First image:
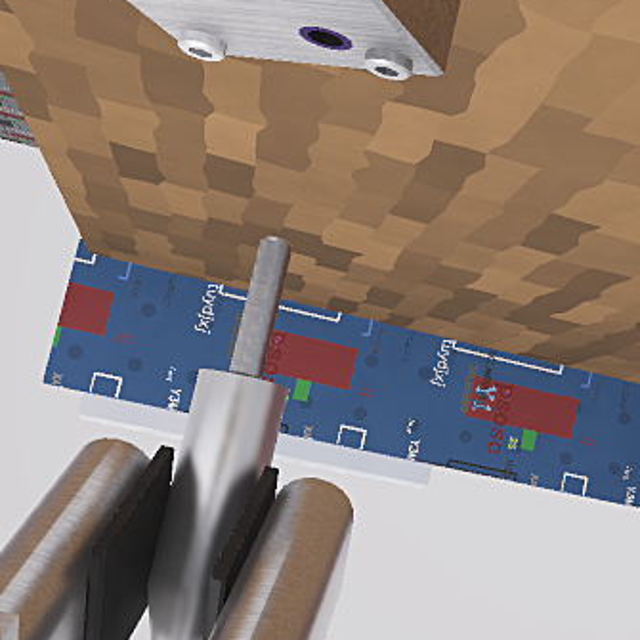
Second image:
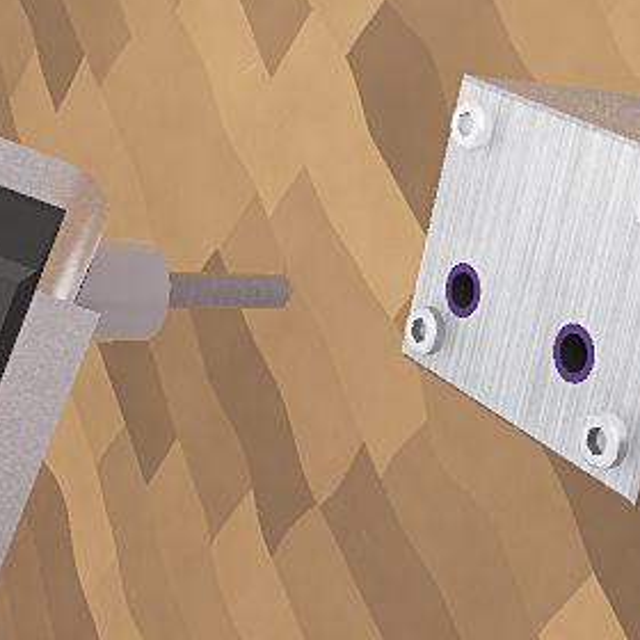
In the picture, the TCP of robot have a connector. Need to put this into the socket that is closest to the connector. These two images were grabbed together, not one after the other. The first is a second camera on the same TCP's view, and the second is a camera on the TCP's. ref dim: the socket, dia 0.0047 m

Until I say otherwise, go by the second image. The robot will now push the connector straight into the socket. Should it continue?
Yes. It's lined up and straight, so slide it straight in.
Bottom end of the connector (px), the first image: (277,239)
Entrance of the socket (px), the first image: (325,38)
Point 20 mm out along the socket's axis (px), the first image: (290,186)
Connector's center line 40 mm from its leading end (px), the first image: (202,556)
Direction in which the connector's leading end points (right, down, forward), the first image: [0.19, -0.97, 0.14]
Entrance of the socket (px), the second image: (463,290)
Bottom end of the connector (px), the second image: (284,291)
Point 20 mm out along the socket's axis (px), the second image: (333,289)
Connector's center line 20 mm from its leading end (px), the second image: (128,289)
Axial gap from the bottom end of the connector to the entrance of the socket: 27.1 mm
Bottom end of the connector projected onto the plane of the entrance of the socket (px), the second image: (464,292)
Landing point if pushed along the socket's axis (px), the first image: (325,37)
